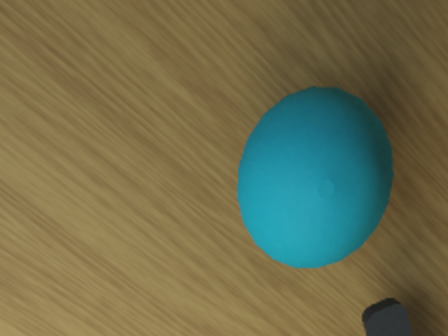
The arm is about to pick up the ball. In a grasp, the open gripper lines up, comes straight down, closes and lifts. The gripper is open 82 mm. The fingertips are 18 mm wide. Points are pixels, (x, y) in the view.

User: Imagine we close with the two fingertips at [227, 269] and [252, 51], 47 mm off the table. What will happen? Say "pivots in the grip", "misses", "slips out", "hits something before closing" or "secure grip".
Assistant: slips out
